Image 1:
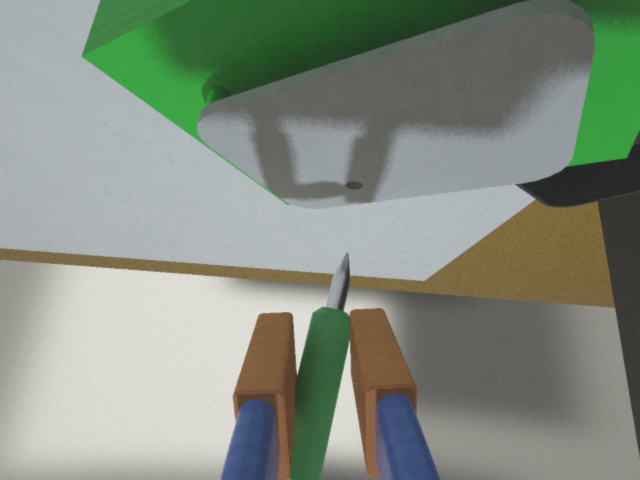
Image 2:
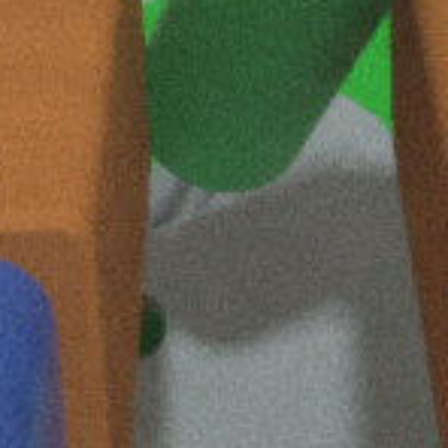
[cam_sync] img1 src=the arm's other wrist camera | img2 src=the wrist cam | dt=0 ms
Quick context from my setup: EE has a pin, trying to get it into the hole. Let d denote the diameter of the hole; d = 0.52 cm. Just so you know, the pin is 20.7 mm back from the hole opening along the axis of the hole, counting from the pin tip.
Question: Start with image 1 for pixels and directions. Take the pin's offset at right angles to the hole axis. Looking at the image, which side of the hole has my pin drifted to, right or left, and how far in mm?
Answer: Left, 1 mm
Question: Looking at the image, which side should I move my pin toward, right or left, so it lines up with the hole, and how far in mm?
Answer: Right, 1 mm
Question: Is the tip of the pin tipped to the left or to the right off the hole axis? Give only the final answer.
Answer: right
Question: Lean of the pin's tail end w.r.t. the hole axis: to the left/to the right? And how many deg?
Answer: 9° left
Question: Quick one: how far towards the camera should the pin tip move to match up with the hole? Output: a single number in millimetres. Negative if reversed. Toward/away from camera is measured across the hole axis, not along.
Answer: 0
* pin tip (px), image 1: (347, 253)
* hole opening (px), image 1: (354, 185)
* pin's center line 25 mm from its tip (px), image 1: (326, 344)
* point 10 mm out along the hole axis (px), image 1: (352, 217)
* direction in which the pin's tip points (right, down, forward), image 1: [0.24, -0.93, 0.28]
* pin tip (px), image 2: (157, 221)
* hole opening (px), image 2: (133, 324)
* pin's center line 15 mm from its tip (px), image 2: (208, 125)
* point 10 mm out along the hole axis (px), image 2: (138, 277)
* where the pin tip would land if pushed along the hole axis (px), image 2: (144, 325)
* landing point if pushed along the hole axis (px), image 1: (351, 185)
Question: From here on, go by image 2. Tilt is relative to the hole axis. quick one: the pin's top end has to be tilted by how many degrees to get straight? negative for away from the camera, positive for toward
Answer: +2°
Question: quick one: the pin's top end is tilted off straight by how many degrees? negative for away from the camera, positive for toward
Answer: -2°
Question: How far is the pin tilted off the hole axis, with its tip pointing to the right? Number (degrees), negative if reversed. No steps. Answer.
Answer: -9
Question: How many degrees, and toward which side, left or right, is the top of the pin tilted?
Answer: 9 degrees, right
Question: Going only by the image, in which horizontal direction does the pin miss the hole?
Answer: Rightward
